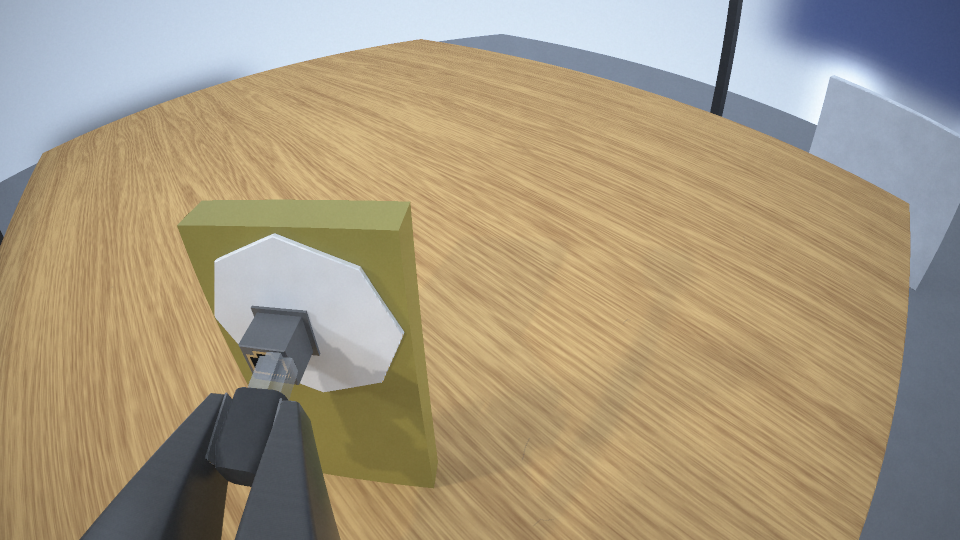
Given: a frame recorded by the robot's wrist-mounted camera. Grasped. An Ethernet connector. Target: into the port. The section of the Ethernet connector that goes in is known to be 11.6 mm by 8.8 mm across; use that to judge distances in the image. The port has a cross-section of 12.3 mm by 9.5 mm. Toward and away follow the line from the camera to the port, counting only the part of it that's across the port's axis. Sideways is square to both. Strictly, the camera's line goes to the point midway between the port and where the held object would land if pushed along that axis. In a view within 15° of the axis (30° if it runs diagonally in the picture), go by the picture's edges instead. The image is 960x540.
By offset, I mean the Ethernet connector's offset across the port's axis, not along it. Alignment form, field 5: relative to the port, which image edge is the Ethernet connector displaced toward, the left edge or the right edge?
Right edge
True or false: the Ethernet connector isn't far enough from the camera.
True
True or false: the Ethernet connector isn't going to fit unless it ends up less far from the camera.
False
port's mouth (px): (268, 366)
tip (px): (279, 363)
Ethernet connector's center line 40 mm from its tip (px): (242, 474)
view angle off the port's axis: 57°
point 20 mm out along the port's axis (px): (245, 414)
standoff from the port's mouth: 2 mm
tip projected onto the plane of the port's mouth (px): (281, 359)
